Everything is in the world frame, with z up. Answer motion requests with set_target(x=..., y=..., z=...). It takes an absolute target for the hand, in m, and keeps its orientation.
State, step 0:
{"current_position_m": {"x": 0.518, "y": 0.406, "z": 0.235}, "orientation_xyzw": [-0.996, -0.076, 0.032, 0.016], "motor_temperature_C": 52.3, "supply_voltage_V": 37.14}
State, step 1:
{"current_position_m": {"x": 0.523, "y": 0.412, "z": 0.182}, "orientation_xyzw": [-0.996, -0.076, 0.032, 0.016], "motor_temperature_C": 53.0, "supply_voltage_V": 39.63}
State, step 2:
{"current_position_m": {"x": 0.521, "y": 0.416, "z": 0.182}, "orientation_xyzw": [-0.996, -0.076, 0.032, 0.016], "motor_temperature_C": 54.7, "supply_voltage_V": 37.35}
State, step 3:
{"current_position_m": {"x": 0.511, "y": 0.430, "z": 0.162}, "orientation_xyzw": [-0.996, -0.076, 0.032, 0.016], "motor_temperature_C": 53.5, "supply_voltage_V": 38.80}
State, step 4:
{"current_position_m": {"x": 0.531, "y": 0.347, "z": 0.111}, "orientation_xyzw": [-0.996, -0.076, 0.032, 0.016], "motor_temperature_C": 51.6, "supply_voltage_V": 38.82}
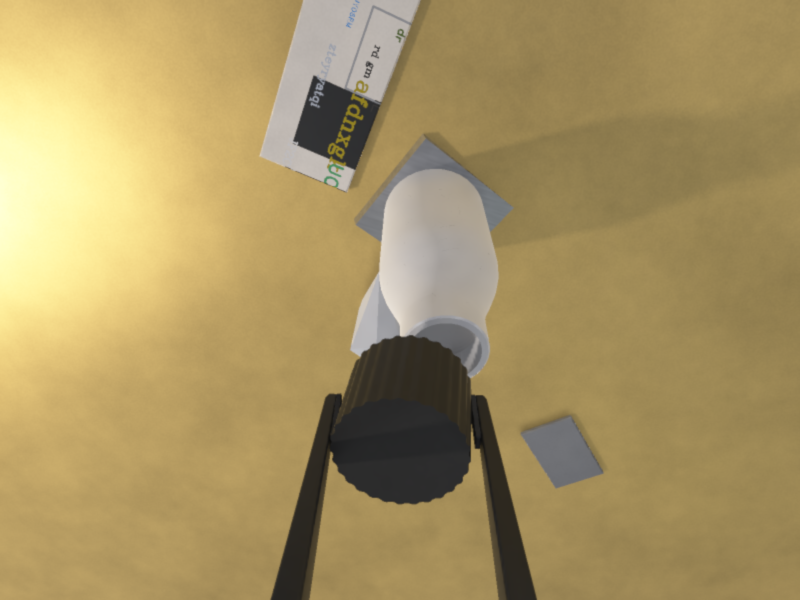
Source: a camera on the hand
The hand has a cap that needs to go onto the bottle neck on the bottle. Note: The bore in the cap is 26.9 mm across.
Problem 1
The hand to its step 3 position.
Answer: set_target(x=0.511, y=0.430, z=0.162)

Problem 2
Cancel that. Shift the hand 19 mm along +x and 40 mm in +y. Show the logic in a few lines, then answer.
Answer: Now at {"x": 0.531, "y": 0.347, "z": 0.111}
Move by {"x": 0.019, "y": 0.040, "z": 0.000}
x: 0.531 + 0.019 = 0.550
y: 0.347 + 0.040 = 0.387
z: 0.111 + 0.000 = 0.111
=> set_target(x=0.550, y=0.387, z=0.111)
